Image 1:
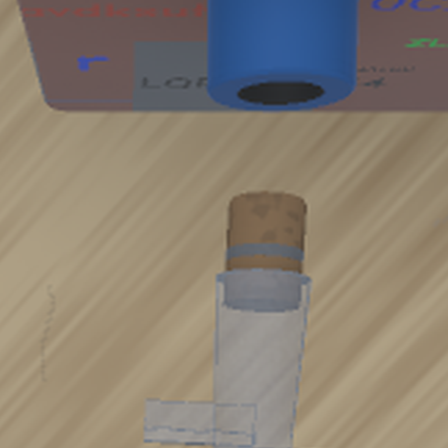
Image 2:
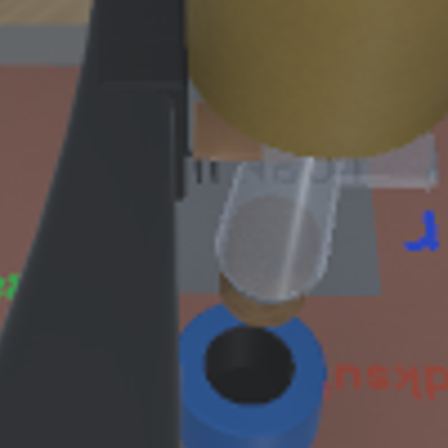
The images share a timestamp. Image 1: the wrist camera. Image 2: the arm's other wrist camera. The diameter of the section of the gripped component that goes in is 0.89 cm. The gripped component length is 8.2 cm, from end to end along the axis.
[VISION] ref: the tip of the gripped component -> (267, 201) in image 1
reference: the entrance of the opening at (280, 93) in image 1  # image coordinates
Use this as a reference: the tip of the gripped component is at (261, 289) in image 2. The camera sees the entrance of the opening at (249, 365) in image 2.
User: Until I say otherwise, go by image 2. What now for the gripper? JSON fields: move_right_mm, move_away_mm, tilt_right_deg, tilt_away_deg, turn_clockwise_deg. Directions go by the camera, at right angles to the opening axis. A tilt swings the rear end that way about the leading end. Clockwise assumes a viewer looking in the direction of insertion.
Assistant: {"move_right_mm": -0.6, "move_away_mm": -2.5, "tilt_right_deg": -4, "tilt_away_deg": 4, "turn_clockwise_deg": 0}
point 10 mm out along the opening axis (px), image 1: (278, 187)
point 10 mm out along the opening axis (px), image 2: (253, 316)
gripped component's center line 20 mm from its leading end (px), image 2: (284, 193)
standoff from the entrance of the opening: 11.1 mm
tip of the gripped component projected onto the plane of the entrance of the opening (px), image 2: (256, 344)
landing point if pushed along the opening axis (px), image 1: (269, 99)
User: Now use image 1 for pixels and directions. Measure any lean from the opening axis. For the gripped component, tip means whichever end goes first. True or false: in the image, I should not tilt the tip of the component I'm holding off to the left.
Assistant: False
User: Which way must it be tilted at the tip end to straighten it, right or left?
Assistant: left
